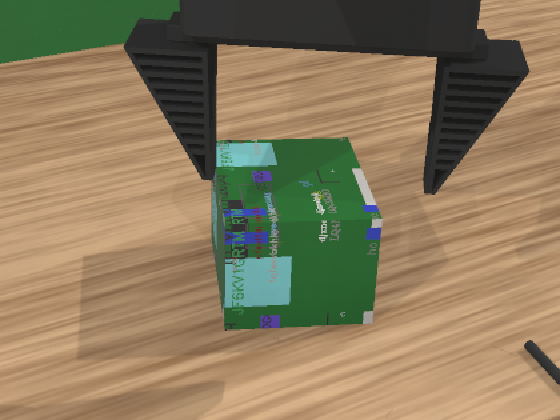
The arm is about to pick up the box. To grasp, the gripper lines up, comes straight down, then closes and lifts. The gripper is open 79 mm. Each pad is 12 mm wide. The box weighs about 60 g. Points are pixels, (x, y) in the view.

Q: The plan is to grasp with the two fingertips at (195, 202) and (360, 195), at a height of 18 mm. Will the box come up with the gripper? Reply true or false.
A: true
